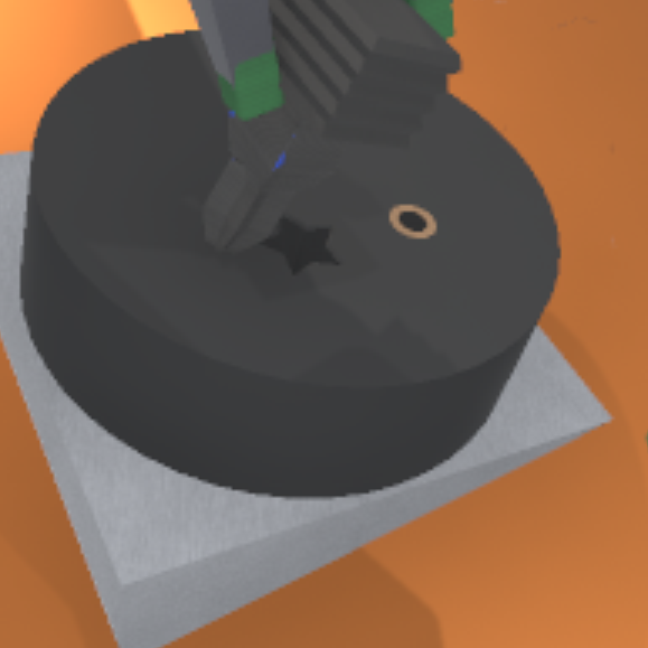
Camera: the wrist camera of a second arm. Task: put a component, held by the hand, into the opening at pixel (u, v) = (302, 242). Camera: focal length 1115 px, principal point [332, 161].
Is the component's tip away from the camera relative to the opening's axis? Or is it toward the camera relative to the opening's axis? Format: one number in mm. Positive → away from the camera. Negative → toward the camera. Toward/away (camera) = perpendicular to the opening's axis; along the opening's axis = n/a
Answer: -7.4
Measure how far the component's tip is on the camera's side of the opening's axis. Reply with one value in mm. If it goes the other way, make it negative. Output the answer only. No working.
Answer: 7.4
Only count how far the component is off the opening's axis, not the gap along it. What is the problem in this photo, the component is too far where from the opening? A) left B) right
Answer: A
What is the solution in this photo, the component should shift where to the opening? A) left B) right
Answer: B
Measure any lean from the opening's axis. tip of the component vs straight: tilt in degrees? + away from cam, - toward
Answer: -11°
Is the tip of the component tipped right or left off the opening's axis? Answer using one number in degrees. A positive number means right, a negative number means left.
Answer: -14
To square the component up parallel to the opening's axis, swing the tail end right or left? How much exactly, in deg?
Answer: Left, 14°
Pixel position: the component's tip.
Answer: [220, 244]
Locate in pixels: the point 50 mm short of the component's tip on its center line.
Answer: [357, 13]
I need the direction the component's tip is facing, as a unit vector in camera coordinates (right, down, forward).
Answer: [-0.48, 0.77, 0.41]
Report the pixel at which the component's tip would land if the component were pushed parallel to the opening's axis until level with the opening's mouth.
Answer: [219, 248]
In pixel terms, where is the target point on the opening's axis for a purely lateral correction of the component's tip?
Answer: [303, 238]
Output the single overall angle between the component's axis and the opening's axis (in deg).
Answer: 18°
